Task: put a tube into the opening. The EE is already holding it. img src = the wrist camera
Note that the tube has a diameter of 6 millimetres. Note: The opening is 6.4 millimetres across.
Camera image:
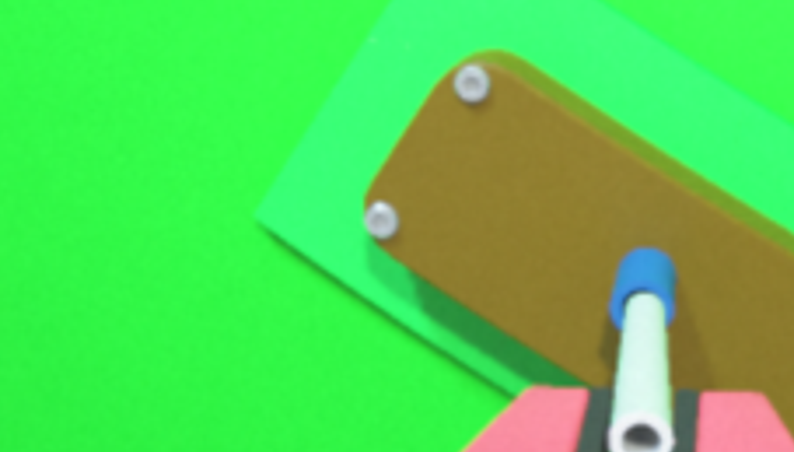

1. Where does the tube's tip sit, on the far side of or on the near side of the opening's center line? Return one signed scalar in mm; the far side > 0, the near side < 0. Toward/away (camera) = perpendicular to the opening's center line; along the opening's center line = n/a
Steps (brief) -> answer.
Leading end at (645, 311), opening at (641, 308)
Gap along the axis ≈ 2.4 mm
Pushed straight in, it lands at (645, 306)
Its miss has a component of 2.7 px to the near side
Scale that way ≈ 5.67 px/mm
Offset = 2.7 / 5.67 = 0.5 mm
Answer: -0.5
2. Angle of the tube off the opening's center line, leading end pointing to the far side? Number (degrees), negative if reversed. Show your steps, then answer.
Leading end at (645, 311)
50 mm back along its center line: (643, 368)
If it were straight, that would be at (624, 444)
The difference has a component of 73.8 px to the near side
At about 7.09 px/mm, that's 73.8 / 7.09 = 10.4 mm
Its rear end leans asin(10.4 / 50) = 12° that way, so its leading end points to the far side
Answer: 12
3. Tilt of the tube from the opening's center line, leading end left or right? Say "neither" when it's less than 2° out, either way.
neither
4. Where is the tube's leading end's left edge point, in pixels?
(626, 308)
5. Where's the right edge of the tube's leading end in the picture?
(663, 314)
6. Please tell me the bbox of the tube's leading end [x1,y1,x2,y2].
[626, 293, 663, 329]
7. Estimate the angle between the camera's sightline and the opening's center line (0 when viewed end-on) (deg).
20
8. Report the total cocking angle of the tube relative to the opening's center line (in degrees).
12
